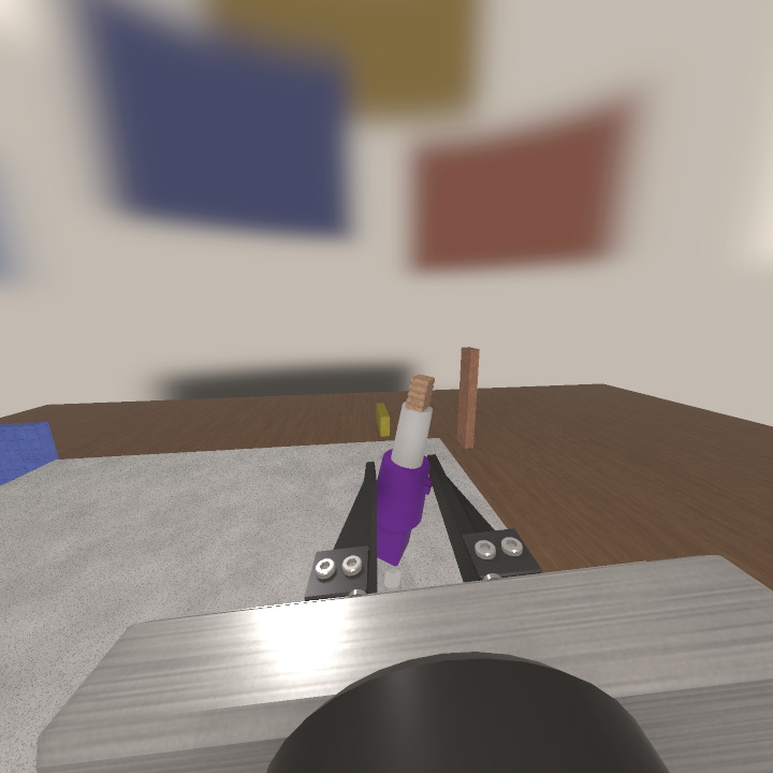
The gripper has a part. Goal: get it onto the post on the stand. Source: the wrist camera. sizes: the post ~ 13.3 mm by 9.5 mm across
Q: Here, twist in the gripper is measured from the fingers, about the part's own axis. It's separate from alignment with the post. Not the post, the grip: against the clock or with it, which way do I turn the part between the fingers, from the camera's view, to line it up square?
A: against
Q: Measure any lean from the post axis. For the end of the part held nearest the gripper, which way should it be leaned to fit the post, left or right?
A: left
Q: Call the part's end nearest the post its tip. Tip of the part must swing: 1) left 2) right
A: 2
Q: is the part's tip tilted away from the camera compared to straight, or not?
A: yes
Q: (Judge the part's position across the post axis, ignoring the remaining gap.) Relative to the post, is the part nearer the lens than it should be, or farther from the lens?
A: Nearer
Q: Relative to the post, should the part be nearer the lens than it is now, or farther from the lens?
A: Farther
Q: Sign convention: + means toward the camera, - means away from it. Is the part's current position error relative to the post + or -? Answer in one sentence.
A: The error is +.
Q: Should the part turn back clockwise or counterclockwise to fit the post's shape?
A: counterclockwise
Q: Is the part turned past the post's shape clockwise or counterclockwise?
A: clockwise
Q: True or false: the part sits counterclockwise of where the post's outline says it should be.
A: False.
